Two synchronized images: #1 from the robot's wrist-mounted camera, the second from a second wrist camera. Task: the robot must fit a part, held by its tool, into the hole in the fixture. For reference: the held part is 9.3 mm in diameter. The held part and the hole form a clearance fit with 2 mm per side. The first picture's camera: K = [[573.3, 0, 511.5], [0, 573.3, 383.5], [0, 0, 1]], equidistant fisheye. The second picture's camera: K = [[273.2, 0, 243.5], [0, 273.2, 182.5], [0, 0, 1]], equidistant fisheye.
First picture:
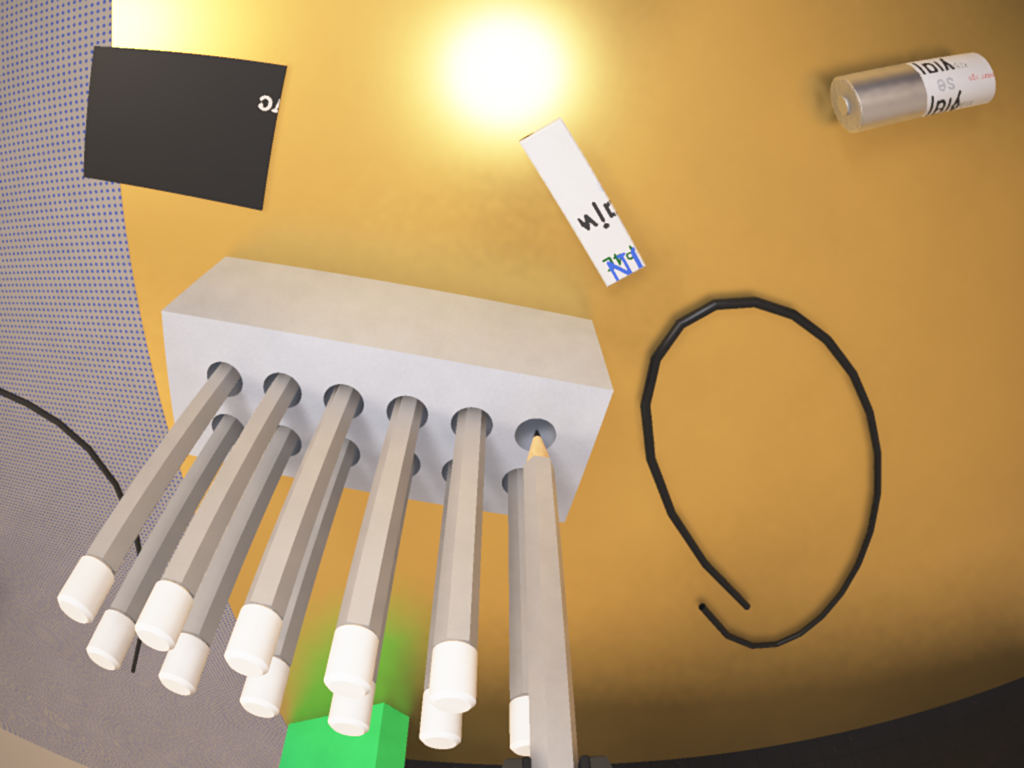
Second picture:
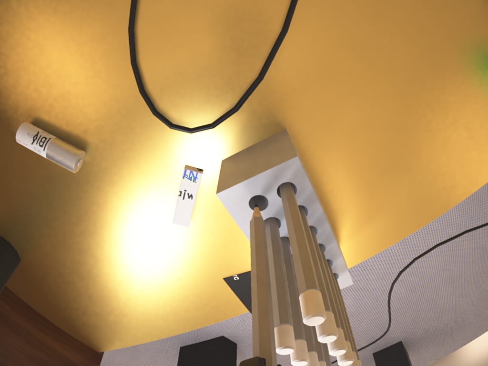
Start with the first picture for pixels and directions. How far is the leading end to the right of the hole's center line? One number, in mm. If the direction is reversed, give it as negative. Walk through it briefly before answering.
Leading end at [536, 431], hole at [535, 435]
Gap along the axis ≈ 0.2 mm
Pushed straight in, it lands at [536, 430]
Its miss has a component of 1.6 px to the right
Scale that way ≈ 3.15 px/mm
Offset = 1.6 / 3.15 = 0.5 mm
So: 0.5
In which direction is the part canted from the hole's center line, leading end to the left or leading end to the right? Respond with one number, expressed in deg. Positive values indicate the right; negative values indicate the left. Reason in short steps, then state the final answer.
Leading end at [536, 431]
50 mm back along its center line: [543, 548]
If it were straight, that would be at [545, 549]
The difference has a component of 2.1 px to the left
At about 4.04 px/mm, that's 2.1 / 4.04 = 0.5 mm
Its back end leans asin(0.5 / 50) = 1° that way, so its leading end points to the right
So: 1
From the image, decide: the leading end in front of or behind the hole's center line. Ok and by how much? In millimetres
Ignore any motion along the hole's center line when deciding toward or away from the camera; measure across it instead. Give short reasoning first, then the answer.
The first picture: leading end at [536, 431], hole at [535, 435]
The second picture: leading end at [256, 204], hole at [258, 203]
Let g be the gap along the axis, d the offset away from the first picture's camera, and s the offset to the right in the first picture
s ≈ 0.5 mm
In the first picture it looks -1.3 mm out along the axis: 0.6 g + 0.8 d = -1.3
In the second picture it looks 0.7 mm out along the axis: 0.57 g - 0.53 d - 0.62 s = 0.7
Solving: g = 0.2 mm, d = -1.7 mm
So: In front, 1.7 mm
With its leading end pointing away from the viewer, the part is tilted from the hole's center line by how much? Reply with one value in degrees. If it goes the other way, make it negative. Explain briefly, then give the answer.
Leading end at [536, 431]
50 mm back along its center line: [543, 548]
If it were straight, that would be at [545, 549]
The difference has a component of 0.7 px toward the viewer
At about 2.66 px/mm, that's 0.7 / 2.66 = 0.3 mm
Its back end leans asin(0.3 / 50) = 0° that way
So: 0
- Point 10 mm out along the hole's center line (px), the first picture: [536, 454]
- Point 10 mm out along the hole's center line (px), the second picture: [259, 212]
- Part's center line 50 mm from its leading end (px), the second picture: [259, 260]
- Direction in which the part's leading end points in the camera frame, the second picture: [0.00, -0.52, 0.86]
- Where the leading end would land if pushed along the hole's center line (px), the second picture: [256, 204]
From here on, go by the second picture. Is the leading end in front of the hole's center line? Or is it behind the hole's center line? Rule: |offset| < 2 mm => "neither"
neither
